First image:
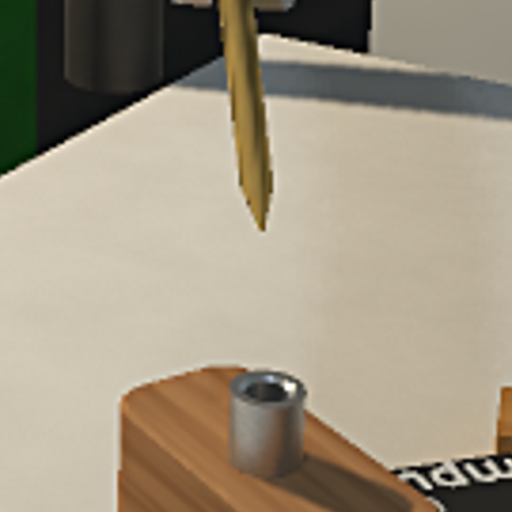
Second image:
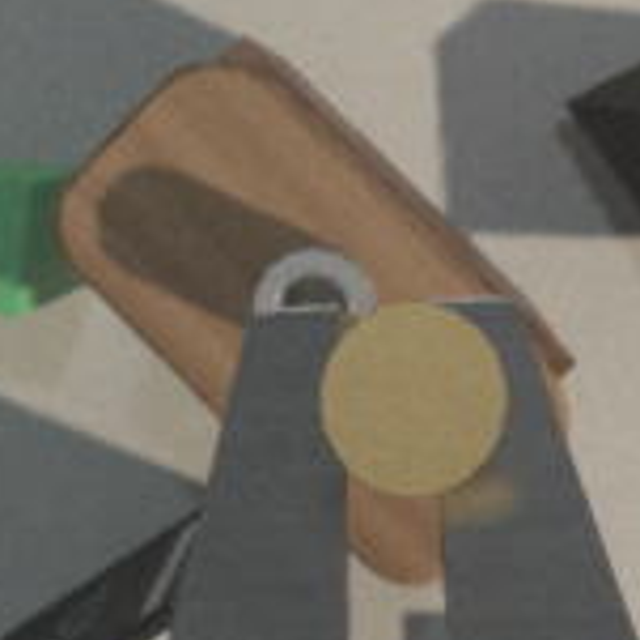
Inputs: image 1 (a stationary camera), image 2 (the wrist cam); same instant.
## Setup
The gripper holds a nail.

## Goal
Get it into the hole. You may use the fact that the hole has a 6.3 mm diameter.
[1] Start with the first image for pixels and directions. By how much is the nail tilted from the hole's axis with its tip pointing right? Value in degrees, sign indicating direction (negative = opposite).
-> 8
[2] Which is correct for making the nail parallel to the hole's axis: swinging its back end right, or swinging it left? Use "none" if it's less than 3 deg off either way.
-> Right
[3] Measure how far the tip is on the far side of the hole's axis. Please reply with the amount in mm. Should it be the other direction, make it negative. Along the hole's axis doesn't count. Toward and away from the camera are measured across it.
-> 0
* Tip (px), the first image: (262, 230)
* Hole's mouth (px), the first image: (267, 388)
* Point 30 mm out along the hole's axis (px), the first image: (276, 195)
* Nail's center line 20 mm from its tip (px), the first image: (246, 95)
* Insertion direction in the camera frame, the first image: [0.03, 0.95, 0.32]
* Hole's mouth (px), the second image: (313, 311)
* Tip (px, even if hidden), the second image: (321, 331)
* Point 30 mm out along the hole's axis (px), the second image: (296, 348)
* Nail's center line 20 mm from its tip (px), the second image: (352, 353)
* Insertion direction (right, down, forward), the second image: [0.01, 0.13, 0.99]
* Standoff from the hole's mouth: 25 mm
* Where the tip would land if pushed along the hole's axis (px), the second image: (331, 303)
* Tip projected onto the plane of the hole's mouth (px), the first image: (255, 389)
